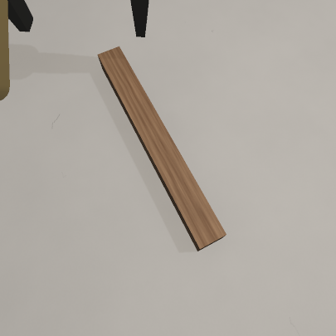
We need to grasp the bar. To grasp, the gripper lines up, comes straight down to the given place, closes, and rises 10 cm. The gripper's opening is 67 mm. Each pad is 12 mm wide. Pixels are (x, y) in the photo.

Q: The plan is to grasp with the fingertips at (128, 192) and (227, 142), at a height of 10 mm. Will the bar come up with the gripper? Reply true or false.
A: true
